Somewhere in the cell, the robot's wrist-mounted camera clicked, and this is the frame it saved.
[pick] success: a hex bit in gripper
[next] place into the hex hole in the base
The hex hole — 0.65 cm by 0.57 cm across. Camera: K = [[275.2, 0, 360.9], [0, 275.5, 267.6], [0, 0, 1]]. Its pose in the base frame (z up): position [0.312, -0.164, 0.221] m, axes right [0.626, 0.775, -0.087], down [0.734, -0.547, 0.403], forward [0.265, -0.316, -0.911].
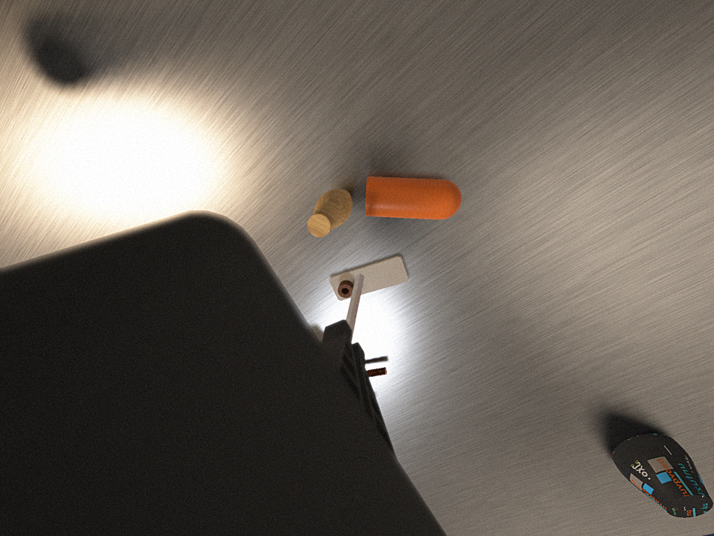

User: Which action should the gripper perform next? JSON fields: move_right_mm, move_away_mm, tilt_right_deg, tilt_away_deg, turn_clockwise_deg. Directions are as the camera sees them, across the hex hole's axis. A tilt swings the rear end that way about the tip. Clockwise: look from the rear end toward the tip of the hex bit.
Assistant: {"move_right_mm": -8.5, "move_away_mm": 37.1, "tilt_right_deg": 0, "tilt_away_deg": 0, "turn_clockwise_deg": 5}
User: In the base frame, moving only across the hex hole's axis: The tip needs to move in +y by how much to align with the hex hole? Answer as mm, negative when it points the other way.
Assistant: -34.6
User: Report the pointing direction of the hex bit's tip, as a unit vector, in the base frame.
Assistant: [0.00, 0.01, -1.00]
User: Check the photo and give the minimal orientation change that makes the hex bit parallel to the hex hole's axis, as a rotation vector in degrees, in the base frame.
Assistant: [0, 0, 0]
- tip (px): (360, 277)
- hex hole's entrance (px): (345, 291)
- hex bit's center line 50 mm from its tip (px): (351, 319)
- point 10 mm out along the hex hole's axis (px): (343, 297)
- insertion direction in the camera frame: [0.09, -0.40, 0.91]
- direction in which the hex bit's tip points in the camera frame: [0.09, -0.40, 0.91]
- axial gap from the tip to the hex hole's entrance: 41.3 mm
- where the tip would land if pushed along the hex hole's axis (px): (364, 255)
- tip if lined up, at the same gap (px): (337, 318)
